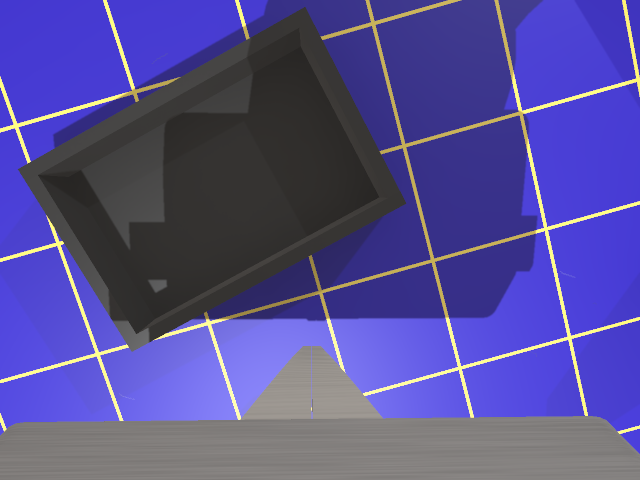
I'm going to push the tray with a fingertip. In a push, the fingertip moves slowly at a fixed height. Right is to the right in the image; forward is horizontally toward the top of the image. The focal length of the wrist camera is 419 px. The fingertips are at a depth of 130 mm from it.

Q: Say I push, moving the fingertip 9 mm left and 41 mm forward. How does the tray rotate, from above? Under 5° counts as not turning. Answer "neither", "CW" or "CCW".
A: CCW
